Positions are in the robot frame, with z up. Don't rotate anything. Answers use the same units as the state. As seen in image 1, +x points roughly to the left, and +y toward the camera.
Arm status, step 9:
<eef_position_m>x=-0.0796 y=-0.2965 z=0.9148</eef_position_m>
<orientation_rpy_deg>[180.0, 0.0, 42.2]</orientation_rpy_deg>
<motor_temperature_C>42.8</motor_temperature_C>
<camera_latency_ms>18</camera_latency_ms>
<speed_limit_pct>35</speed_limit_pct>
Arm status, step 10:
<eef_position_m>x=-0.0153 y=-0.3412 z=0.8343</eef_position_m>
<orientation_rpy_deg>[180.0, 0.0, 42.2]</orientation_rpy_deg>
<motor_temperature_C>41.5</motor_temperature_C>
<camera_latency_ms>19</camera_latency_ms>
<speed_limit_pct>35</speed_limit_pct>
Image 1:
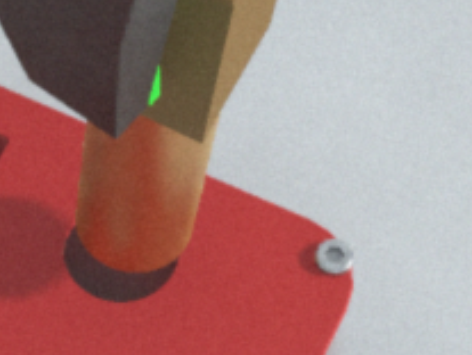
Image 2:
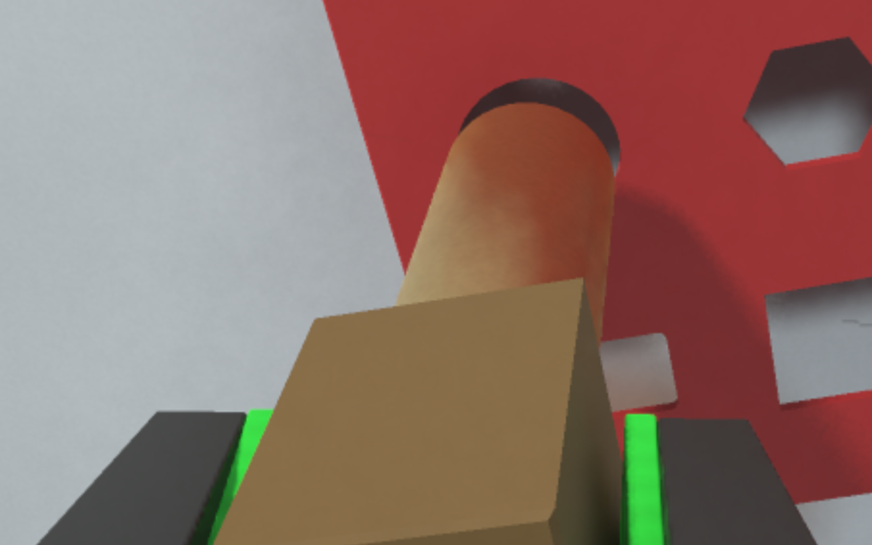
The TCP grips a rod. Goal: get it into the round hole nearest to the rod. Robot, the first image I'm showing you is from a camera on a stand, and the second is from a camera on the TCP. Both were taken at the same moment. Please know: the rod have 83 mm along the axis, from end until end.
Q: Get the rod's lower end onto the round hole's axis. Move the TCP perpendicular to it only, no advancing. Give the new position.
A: x=-0.0135 y=-0.3424 z=0.8343
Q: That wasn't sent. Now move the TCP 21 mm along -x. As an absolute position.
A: x=-0.0363 y=-0.3412 z=0.8343
